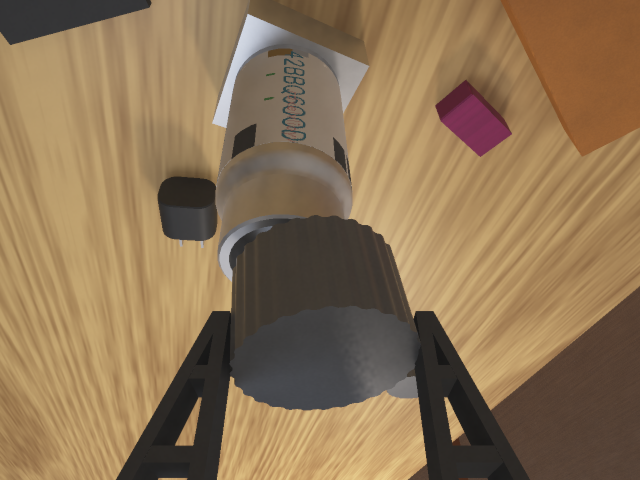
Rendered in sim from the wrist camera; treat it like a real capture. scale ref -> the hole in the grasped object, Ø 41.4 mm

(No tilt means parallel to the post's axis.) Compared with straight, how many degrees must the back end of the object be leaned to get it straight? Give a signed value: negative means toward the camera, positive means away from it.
+4°
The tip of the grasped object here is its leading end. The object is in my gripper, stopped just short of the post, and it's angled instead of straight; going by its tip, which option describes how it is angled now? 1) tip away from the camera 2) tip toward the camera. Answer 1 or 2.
1
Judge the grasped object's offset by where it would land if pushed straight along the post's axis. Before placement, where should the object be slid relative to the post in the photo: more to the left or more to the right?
It should be slid more to the left.
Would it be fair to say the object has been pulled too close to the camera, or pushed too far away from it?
pulled
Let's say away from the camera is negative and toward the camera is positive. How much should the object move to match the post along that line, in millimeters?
-3.6 mm
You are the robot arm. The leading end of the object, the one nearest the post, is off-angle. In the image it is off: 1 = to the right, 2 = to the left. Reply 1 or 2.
2
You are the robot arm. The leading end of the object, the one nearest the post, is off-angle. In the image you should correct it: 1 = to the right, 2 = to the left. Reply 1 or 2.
1
